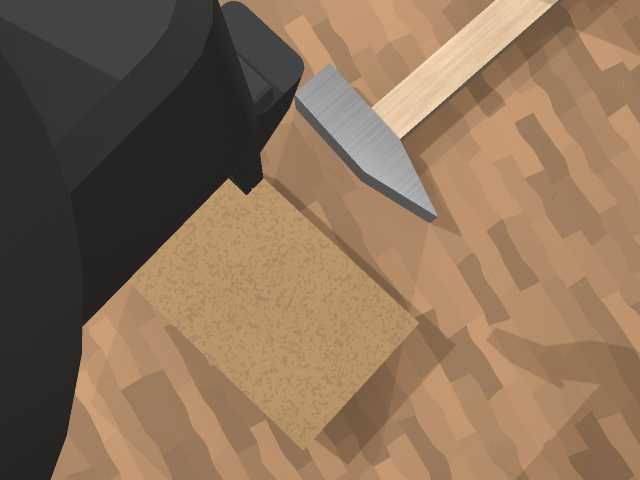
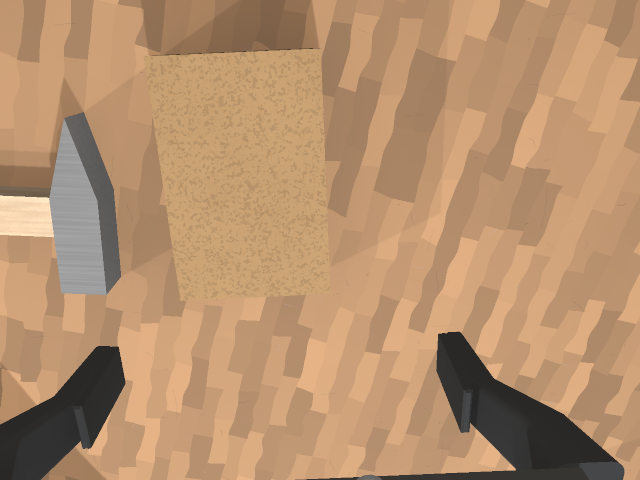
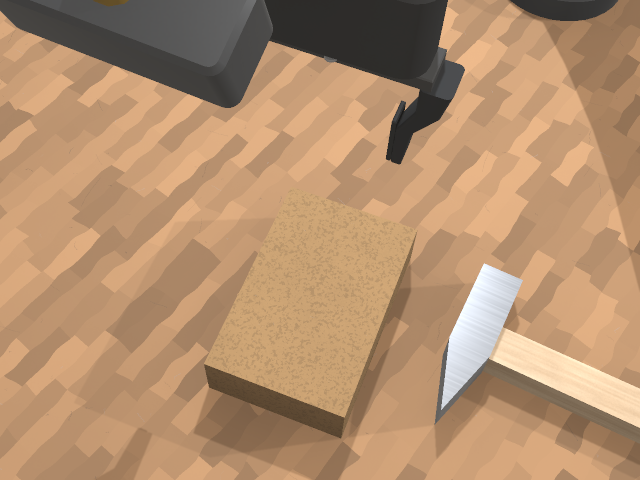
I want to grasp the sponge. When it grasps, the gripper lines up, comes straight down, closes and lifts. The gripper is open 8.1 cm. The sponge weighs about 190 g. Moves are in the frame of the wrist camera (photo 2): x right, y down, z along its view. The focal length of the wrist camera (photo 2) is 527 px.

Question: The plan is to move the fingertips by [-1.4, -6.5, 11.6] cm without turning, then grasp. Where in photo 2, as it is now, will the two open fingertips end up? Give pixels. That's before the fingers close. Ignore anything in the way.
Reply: [185, 171] and [354, 165]

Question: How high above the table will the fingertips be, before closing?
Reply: 0.6 cm

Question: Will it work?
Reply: No
